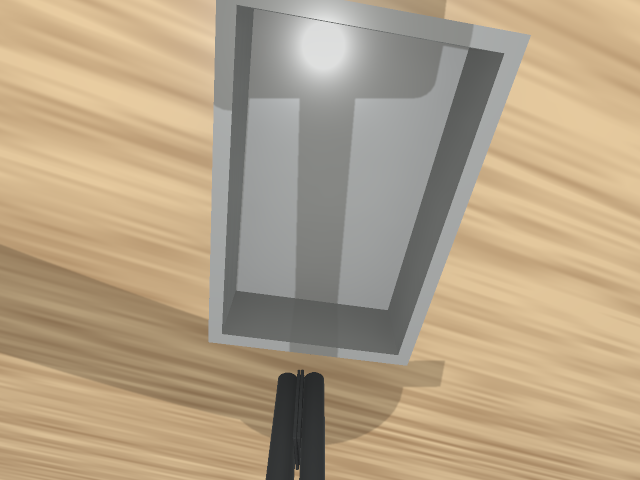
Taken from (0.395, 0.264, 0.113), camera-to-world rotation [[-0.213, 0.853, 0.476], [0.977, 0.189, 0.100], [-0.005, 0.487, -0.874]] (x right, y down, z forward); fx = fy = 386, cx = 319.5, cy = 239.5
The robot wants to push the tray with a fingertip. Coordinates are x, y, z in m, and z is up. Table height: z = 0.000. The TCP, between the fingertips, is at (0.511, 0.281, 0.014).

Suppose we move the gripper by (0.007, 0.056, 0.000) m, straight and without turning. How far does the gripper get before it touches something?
All the way

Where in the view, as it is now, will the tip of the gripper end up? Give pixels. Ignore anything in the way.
(437, 418)

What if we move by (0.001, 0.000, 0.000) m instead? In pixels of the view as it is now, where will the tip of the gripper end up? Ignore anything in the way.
(301, 387)

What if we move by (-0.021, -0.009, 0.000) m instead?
(288, 339)
